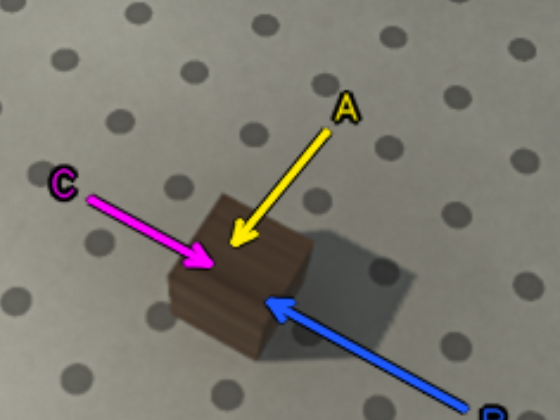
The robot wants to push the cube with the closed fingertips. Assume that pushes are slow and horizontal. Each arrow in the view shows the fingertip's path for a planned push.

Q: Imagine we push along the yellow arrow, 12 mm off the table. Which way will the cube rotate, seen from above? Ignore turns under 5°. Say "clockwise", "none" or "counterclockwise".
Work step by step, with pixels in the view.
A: The push goes from (326, 132) to (235, 242).
In the view, it goes mostly down.
The center of mass is at (239, 279).
The push's line passes left of the center of mass.
Pushing down, left of the center of mass, turns it counterclockwise.
Answer: counterclockwise
